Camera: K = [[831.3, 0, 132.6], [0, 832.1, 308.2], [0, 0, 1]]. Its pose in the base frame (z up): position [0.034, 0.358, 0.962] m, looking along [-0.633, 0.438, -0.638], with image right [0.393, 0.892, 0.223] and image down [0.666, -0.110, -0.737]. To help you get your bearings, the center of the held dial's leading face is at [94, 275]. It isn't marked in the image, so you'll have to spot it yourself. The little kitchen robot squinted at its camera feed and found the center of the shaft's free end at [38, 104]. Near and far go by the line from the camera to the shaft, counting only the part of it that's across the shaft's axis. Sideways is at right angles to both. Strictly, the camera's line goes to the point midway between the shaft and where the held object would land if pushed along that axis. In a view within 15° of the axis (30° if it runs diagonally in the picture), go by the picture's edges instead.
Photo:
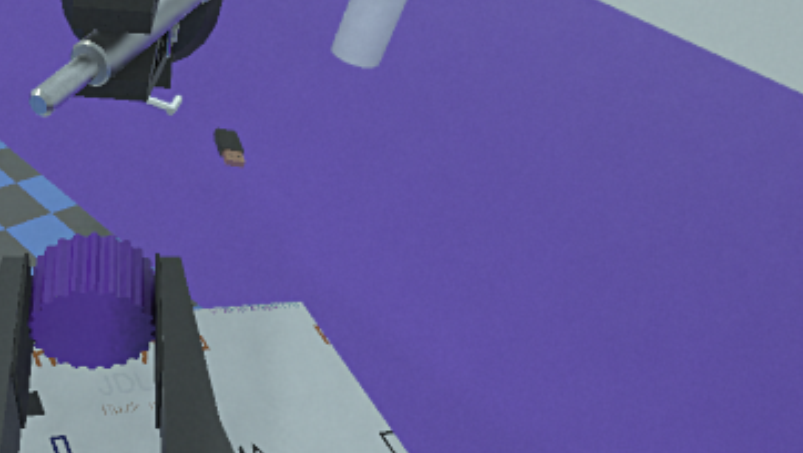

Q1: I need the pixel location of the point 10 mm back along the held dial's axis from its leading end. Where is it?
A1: [92, 315]

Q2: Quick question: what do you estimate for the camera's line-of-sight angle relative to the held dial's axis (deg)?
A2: 48°

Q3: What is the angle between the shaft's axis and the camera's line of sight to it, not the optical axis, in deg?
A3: 44°

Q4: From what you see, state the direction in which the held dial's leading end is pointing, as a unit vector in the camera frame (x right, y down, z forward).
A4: [0.00, -0.77, 0.64]

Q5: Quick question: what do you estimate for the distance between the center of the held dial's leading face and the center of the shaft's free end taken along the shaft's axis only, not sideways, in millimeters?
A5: 15.2 mm

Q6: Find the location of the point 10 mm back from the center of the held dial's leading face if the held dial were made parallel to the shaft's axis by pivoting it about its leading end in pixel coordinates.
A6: [67, 306]

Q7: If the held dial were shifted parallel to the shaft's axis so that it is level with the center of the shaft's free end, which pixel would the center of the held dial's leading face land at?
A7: [131, 234]

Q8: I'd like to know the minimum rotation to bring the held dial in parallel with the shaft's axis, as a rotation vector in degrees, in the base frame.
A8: [-4, 1, -29]

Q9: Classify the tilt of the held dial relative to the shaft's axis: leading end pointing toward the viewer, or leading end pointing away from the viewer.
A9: away

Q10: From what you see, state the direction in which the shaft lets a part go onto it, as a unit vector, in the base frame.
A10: [-0.62, 0.77, 0.13]

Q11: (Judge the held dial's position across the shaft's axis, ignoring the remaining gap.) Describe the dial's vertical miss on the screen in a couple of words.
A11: Too far down
